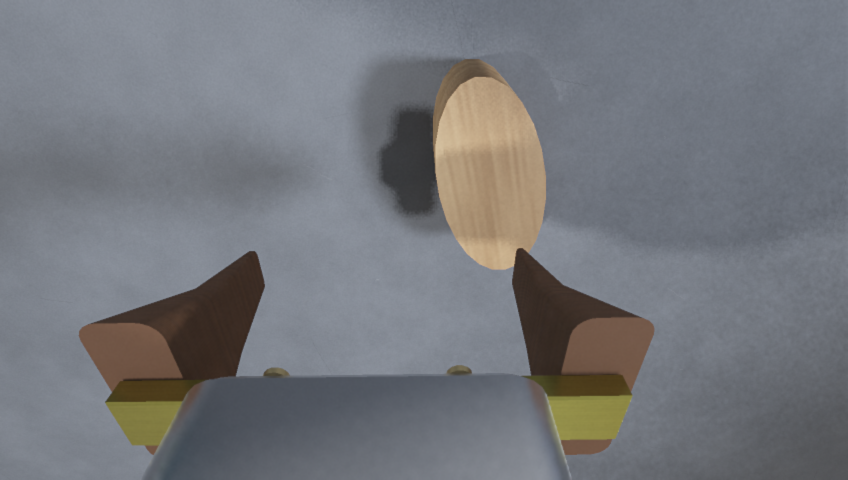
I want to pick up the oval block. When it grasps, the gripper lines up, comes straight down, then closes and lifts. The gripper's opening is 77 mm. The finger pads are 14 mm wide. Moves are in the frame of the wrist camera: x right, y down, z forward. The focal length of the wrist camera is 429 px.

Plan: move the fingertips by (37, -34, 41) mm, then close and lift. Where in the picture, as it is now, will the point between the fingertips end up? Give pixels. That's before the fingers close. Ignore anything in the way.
(488, 174)

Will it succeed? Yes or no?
Yes

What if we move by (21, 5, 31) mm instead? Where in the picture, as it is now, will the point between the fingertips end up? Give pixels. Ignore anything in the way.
(450, 275)

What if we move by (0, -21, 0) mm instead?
(387, 197)

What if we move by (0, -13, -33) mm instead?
(375, 218)
